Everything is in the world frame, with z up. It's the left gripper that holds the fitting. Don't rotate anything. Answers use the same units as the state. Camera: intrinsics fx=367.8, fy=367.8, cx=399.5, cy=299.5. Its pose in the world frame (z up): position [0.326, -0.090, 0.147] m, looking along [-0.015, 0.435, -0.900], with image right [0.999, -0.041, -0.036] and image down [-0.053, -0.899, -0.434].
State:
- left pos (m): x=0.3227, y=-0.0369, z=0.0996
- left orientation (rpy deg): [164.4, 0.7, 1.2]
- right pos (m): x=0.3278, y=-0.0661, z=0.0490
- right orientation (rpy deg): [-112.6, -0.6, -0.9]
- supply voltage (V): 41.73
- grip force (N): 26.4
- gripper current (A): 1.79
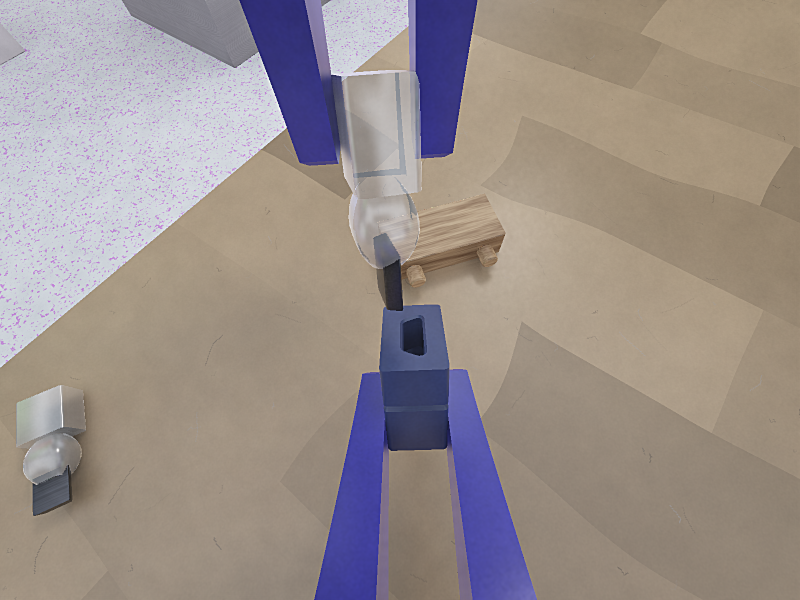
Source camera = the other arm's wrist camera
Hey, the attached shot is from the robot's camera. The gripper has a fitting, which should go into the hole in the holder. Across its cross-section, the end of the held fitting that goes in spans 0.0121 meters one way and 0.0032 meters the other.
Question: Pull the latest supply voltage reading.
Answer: 41.73 V
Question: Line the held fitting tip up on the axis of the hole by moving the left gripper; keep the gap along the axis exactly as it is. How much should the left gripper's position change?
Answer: x=0.0047, y=-0.0016, z=0.0009
